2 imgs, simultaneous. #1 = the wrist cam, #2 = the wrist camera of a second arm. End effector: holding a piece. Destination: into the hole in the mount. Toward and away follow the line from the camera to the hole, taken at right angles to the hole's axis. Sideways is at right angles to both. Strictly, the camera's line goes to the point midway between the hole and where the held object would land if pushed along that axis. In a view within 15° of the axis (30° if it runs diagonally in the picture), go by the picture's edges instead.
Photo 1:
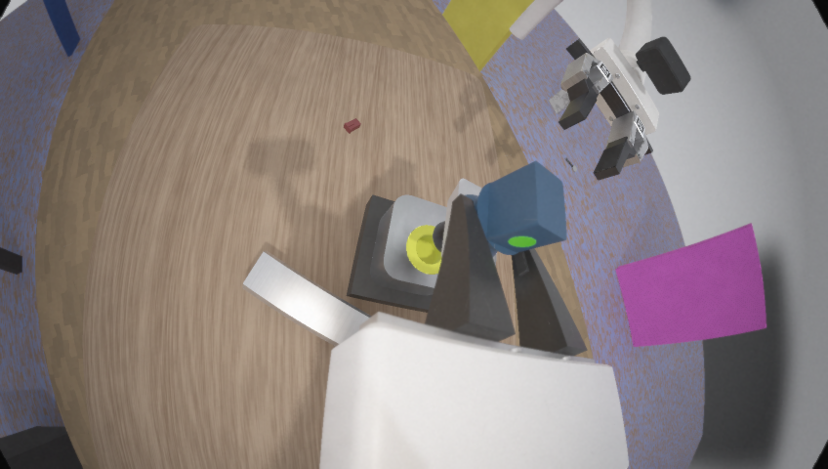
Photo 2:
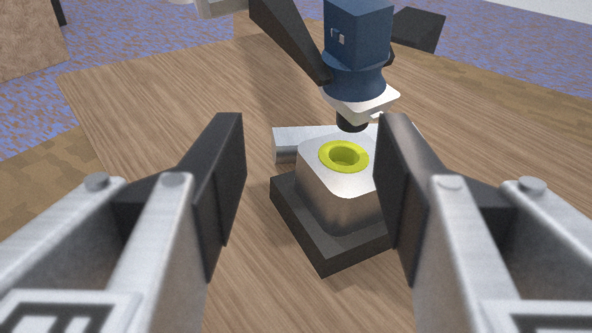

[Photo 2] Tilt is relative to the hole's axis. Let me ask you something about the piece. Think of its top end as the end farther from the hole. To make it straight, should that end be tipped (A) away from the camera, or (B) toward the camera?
A
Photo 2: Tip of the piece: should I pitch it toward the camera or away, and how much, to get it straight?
Toward, 6°
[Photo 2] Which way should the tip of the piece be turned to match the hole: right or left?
Left
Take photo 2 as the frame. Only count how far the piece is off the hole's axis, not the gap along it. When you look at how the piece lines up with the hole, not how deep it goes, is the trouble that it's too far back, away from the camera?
Yes
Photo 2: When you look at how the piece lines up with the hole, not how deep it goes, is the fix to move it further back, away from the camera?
No
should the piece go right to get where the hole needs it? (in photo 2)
no
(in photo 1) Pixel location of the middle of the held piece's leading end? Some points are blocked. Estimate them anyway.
[445, 238]
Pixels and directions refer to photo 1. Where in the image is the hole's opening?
[430, 249]
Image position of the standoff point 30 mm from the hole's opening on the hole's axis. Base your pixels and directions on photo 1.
[451, 237]
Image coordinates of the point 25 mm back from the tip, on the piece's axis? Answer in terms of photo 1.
[473, 228]
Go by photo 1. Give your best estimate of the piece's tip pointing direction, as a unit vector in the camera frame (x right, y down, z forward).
[-0.51, 0.22, 0.83]
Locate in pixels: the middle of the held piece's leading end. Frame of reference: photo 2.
[352, 123]
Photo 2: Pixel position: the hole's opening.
[343, 155]
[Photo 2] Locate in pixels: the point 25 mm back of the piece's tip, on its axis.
[353, 89]
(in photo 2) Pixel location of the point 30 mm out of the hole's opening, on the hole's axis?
[351, 118]
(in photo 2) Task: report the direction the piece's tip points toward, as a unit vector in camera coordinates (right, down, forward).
[0.07, 0.71, 0.70]
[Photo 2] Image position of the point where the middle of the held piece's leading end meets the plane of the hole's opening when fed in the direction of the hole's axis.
[345, 154]
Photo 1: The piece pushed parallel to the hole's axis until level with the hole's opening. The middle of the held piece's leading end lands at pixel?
[428, 248]
